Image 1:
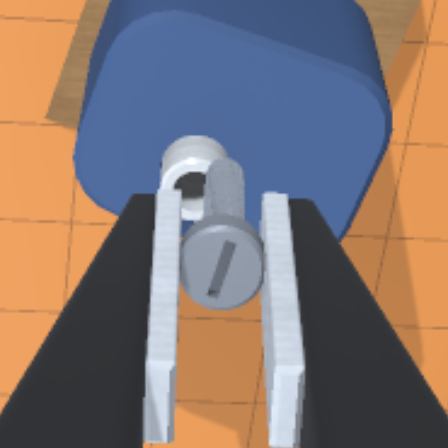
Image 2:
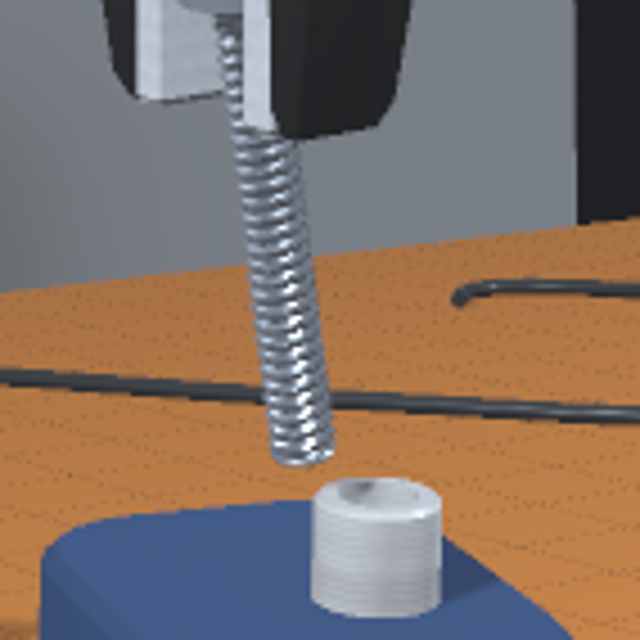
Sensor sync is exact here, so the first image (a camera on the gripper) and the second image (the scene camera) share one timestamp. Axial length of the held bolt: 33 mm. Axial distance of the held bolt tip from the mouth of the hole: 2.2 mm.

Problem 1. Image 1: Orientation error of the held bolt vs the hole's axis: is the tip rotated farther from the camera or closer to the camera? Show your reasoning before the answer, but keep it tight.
Tip at (224, 175)
30 mm back along its center line: (221, 260)
If it were straight, that would be at (227, 326)
The difference has a component of 61.4 px closer to the camera
At about 9.89 px/mm, that's 61.4 / 9.89 = 6.2 mm
Its rear end leans asin(6.2 / 30) = 12° that way, so its tip points farther from the camera
Answer: farther
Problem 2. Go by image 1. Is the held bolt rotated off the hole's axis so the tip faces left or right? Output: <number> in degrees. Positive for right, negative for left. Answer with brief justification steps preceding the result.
Tip at (224, 175)
30 mm back along its center line: (221, 260)
If it were straight, that would be at (227, 326)
The difference has a component of 5.9 px left
At about 11.49 px/mm, that's 5.9 / 11.49 = 0.5 mm
Its rear end leans asin(0.5 / 30) = 1° that way, so its tip points right
Answer: 1
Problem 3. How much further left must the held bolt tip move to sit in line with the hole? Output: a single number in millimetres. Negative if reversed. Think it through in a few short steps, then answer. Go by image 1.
Tip at (224, 175), hole at (195, 191)
Gap along the axis ≈ 2.2 mm
Pushed straight in, it lands at (224, 165)
Its miss has a component of 29.5 px right
Scale that way ≈ 9.44 px/mm
Offset = 29.5 / 9.44 = 3.1 mm
Answer: 3.1
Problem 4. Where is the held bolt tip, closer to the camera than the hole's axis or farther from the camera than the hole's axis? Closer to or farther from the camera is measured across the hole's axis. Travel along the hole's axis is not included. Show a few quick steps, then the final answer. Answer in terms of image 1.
Image 1: tip at (224, 175), hole at (195, 191)
Image 2: tip at (303, 453), hole at (378, 494)
Let g be the gap along the axis, d the offset away from image 1's camera, and s the offset to the right in image 1
s ≈ 3.1 mm
In image 1 it looks -1.8 mm out along the axis: 0.45 g + 0.89 d - 0.02 s = -1.8
In image 2 it looks 2.2 mm out along the axis: 0.95 g + 0.21 d + 0.22 s = 2.2
Solving: g = 2.3 mm, d = -3.1 mm
Answer: closer
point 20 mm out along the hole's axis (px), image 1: (193, 286)
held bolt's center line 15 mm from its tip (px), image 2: (273, 215)
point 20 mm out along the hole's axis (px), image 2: (388, 157)
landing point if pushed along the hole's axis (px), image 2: (303, 490)
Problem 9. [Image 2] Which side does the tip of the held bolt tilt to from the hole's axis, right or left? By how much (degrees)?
right, 8°
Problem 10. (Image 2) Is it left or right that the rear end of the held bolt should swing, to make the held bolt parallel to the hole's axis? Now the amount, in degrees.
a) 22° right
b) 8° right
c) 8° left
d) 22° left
b
